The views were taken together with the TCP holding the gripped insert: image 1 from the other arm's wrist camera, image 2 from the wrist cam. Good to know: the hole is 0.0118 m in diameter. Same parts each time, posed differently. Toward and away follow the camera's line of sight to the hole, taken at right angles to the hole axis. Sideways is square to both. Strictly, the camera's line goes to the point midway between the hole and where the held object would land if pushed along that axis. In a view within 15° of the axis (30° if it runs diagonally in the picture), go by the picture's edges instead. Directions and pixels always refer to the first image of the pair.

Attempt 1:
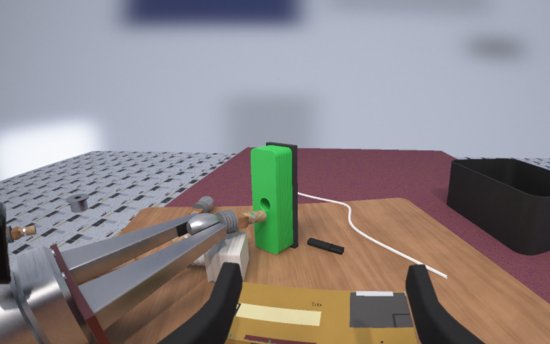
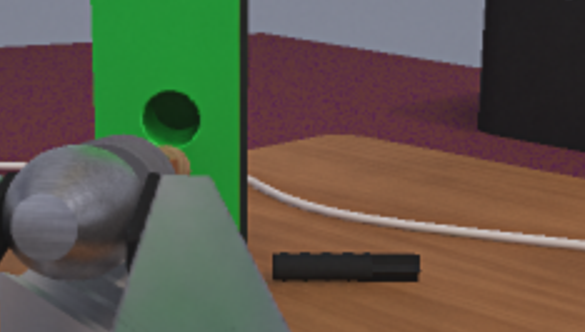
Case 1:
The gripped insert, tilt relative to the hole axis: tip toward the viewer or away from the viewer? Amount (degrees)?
3 degrees toward

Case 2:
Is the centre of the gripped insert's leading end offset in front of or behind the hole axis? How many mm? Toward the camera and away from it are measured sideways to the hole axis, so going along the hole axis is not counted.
5.7 mm behind
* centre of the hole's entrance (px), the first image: (265, 204)

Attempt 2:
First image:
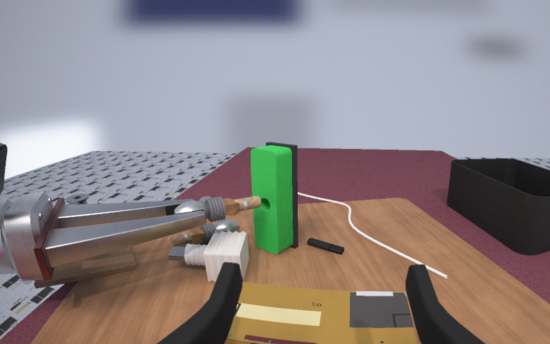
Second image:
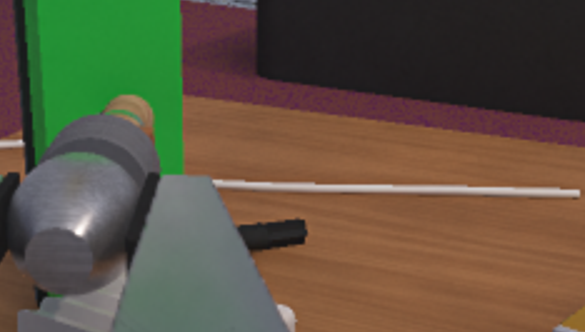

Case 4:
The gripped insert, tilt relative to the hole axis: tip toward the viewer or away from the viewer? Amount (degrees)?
18 degrees toward

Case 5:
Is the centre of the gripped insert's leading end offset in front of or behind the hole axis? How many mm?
2.5 mm in front
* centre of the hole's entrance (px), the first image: (265, 204)

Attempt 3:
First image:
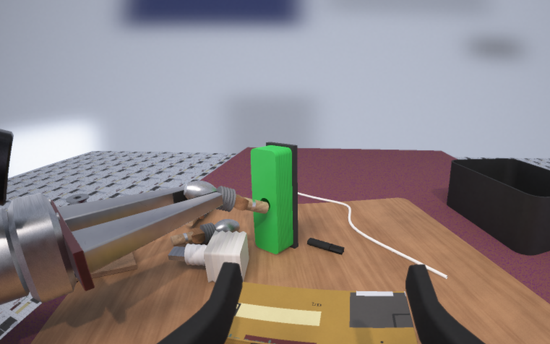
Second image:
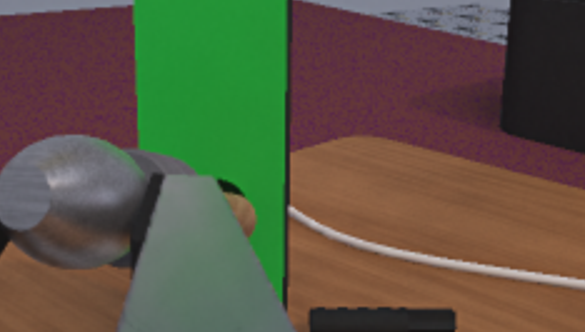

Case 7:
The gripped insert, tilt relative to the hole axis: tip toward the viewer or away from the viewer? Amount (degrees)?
9 degrees toward

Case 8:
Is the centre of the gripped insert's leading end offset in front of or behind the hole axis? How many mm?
2.1 mm in front
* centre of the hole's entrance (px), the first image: (265, 204)

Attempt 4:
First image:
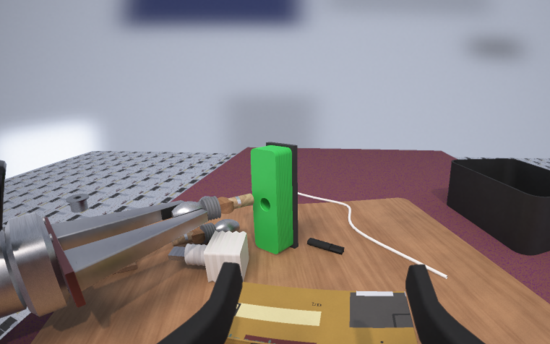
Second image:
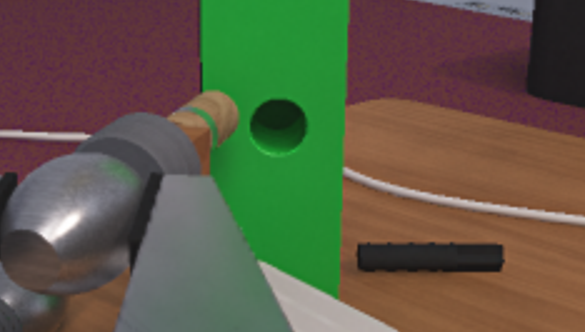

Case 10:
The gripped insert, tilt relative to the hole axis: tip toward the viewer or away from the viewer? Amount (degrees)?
16 degrees toward

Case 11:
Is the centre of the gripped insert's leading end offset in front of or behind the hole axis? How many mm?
9.7 mm behind
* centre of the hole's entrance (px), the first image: (265, 204)

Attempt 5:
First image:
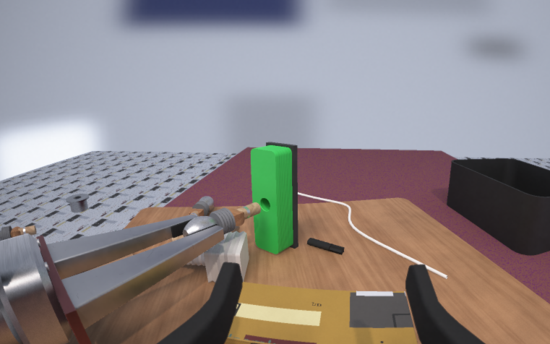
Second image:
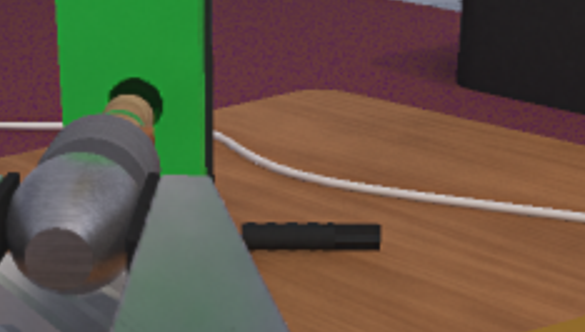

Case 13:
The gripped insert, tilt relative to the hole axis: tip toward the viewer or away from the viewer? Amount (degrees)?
0 degrees

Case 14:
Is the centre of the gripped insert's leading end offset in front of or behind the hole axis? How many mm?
0.0 mm
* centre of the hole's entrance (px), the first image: (265, 204)
